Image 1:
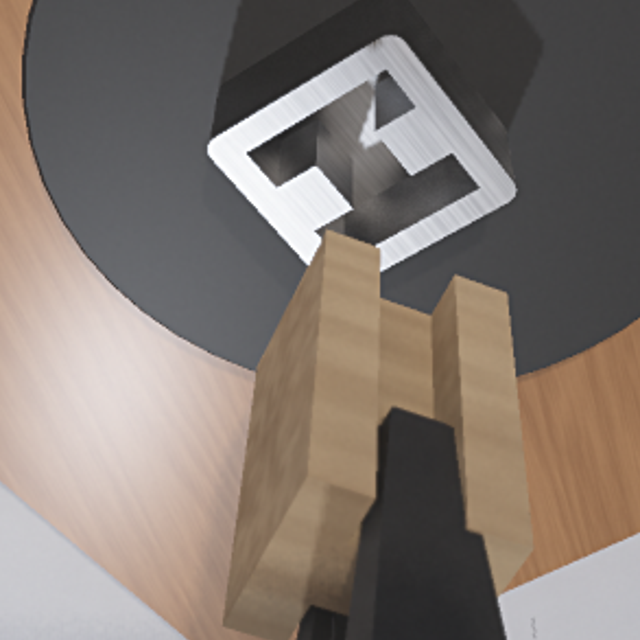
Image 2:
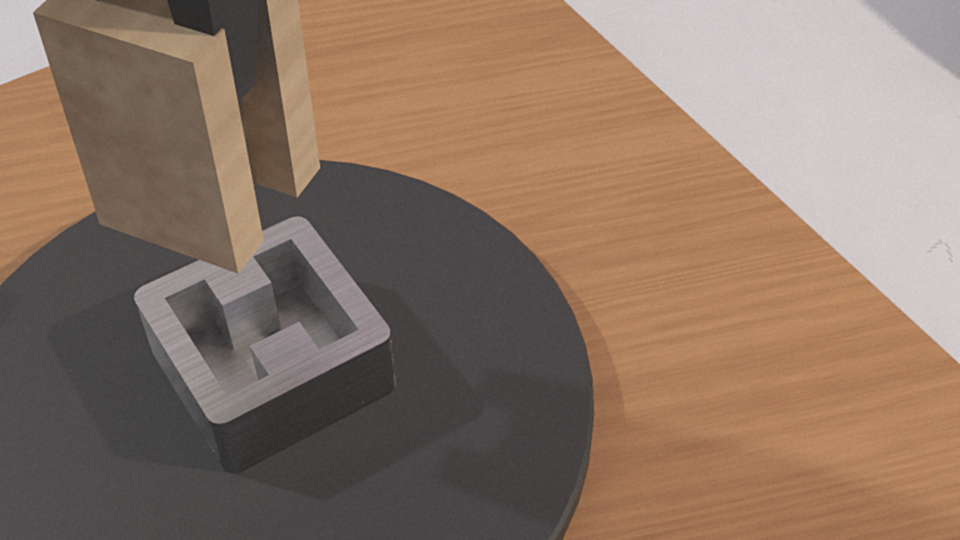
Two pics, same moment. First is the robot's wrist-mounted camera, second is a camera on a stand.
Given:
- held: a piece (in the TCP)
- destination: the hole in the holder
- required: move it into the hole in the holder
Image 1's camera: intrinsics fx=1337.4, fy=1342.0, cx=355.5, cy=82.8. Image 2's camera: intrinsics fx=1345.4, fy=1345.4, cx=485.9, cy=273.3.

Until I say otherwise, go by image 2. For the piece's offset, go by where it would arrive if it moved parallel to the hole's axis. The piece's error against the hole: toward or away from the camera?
Toward

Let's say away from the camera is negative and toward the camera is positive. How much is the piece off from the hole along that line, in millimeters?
+1 mm

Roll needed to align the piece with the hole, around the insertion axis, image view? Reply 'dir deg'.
cw 32.5

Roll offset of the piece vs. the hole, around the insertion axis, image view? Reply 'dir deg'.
ccw 32.5

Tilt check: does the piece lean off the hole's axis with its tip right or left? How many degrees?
Left, 1.0 degrees

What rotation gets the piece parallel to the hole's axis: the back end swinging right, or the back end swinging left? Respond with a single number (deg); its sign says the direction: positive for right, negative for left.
-1.0

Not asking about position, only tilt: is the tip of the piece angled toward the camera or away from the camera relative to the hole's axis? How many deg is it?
Toward, 1.4 degrees

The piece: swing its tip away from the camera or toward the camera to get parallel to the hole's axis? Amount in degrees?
Away, 1.4 degrees

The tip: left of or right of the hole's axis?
Left
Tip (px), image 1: (379, 330)
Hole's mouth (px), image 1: (363, 170)
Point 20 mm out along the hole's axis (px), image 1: (364, 255)
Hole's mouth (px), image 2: (260, 313)
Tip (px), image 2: (211, 195)
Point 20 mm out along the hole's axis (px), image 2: (243, 237)
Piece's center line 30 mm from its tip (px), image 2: (178, 42)
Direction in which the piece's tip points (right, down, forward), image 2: [0.00, 0.66, 0.75]
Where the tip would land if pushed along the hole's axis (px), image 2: (243, 321)
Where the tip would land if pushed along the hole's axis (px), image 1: (376, 186)
